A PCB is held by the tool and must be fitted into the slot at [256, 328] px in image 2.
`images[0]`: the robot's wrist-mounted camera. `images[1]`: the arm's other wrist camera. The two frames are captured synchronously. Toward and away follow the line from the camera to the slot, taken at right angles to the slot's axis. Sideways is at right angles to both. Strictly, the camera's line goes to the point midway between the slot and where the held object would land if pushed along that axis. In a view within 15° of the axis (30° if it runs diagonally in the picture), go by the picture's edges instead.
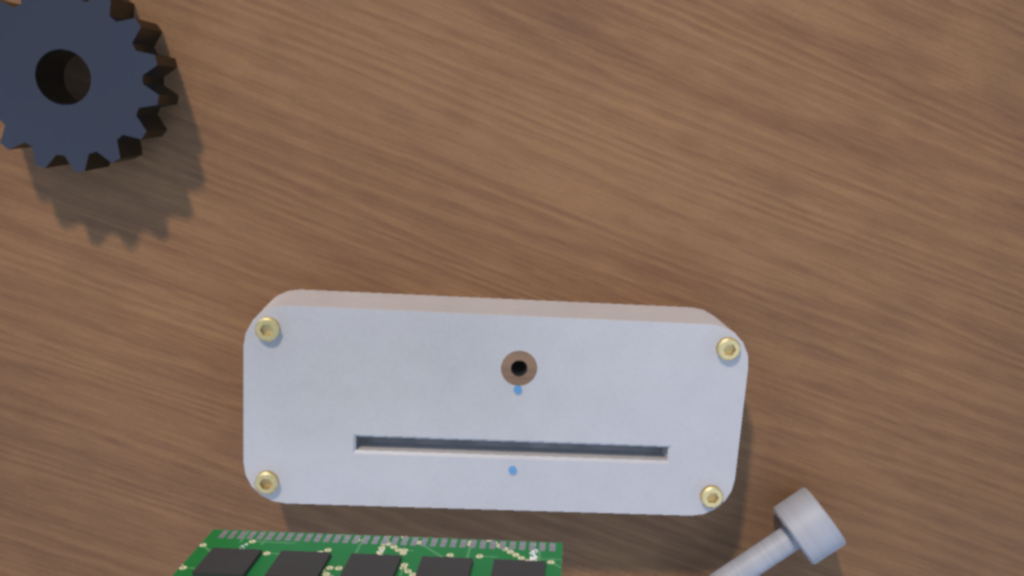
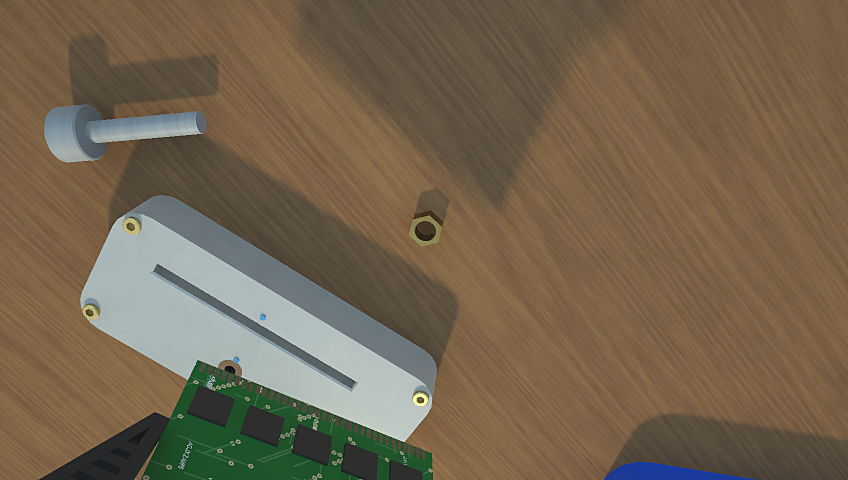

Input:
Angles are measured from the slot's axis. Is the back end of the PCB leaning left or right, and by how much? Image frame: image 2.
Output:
Right, 8.3°

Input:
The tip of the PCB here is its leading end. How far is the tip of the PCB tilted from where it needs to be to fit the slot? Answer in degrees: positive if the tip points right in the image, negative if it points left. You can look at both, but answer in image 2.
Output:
-8.3°

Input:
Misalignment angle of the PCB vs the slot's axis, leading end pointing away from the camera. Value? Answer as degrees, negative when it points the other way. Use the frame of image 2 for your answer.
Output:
-0.7

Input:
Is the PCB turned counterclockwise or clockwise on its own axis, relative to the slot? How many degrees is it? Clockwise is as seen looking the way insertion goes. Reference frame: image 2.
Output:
3.6° counterclockwise

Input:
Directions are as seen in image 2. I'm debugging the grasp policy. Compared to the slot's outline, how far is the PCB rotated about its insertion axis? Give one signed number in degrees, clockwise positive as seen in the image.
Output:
-3.6°
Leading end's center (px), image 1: (385, 539)
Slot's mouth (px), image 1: (513, 449)
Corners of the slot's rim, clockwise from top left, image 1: (355, 437), (669, 448), (667, 461), (355, 450)
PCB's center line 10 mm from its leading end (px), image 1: (374, 562)
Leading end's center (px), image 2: (319, 410)
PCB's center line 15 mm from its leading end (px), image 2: (312, 448)
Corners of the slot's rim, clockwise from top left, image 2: (156, 264), (355, 382), (350, 389), (152, 272)
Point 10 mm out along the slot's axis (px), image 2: (245, 344)
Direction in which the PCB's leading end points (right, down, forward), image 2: [-0.02, -0.46, 0.89]
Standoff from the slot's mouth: 29.8 mm
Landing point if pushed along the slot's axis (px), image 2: (342, 353)
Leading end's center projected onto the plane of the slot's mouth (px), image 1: (394, 480)

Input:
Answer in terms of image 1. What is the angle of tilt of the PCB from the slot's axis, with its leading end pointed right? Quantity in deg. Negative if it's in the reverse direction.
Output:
+8.3

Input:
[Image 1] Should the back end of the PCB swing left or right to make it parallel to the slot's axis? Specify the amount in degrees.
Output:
8.3° right
